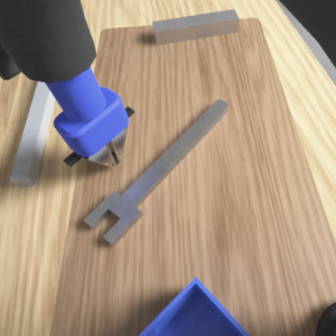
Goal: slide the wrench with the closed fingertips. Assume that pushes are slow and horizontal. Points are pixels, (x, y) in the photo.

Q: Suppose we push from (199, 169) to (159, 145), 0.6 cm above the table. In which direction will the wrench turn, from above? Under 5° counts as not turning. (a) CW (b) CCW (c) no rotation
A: b
